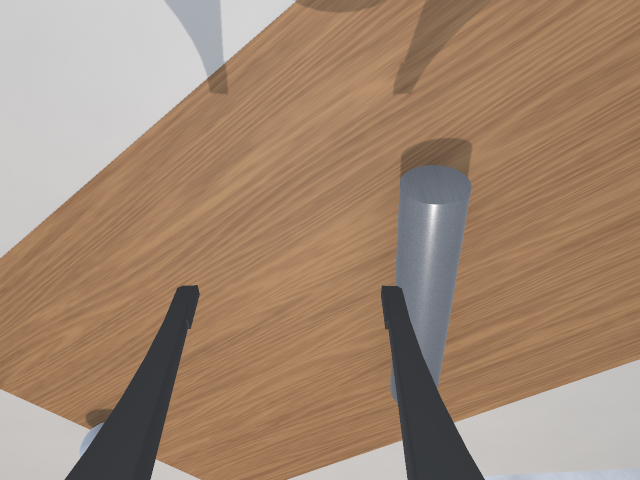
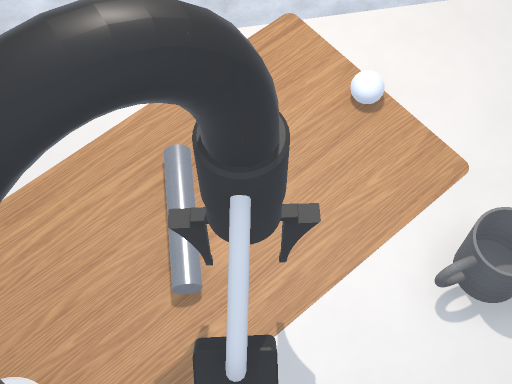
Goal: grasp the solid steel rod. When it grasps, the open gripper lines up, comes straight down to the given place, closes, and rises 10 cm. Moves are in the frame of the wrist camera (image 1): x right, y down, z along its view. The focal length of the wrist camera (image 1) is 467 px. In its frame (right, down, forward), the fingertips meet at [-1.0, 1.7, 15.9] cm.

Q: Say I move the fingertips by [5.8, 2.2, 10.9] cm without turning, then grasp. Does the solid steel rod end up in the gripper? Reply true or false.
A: true

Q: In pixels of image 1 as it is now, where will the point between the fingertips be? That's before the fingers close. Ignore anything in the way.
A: [402, 307]

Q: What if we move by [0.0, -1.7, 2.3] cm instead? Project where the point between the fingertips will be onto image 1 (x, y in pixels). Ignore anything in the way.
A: [293, 239]

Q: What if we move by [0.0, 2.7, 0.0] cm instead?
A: [290, 370]
